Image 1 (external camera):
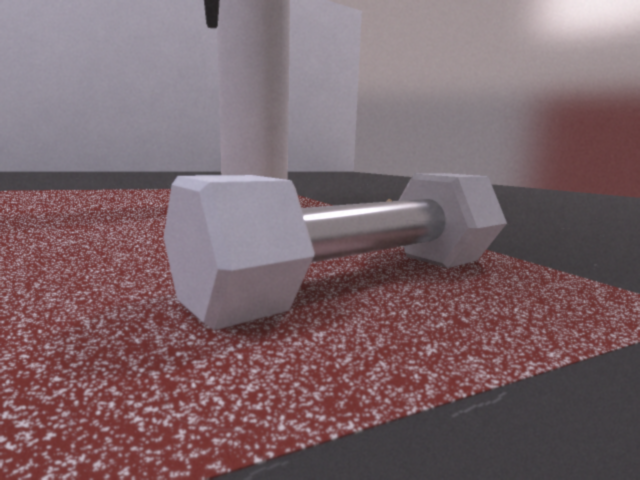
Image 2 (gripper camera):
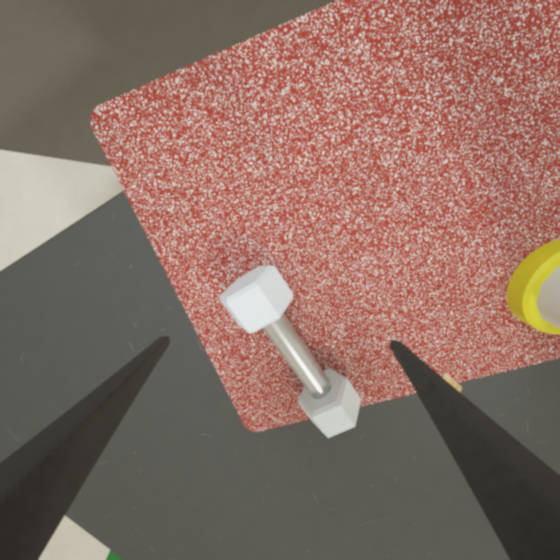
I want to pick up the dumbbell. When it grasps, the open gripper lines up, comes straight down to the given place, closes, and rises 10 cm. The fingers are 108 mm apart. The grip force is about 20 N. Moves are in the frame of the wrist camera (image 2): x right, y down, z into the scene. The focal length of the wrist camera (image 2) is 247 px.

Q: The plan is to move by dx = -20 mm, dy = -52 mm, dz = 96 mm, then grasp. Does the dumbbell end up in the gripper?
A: No.

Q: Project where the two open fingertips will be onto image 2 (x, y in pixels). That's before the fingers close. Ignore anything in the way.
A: [196, 254] and [318, 256]

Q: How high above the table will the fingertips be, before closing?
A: 13 mm
